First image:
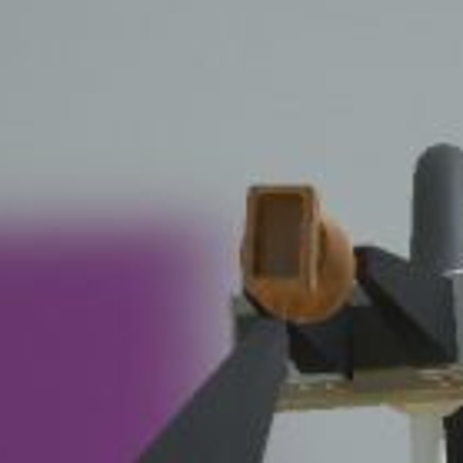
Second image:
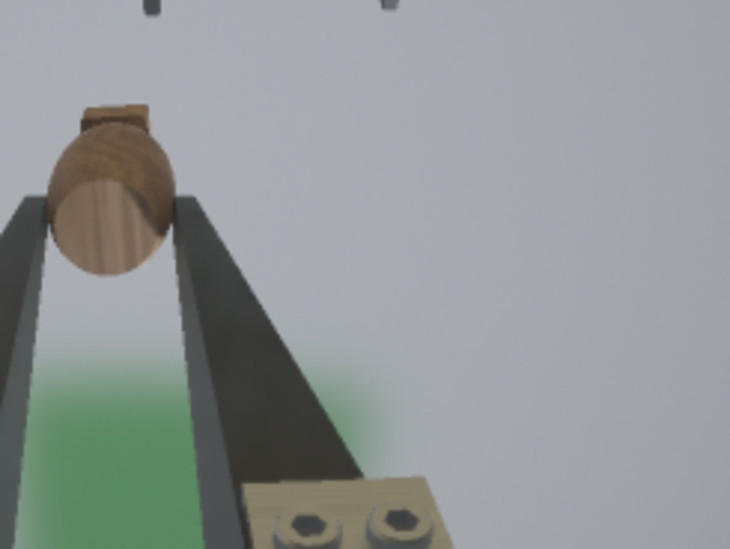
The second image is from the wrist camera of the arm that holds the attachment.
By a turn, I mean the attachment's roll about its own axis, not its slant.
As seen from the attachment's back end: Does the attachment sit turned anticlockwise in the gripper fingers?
Yes
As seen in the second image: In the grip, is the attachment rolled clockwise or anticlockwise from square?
Anticlockwise
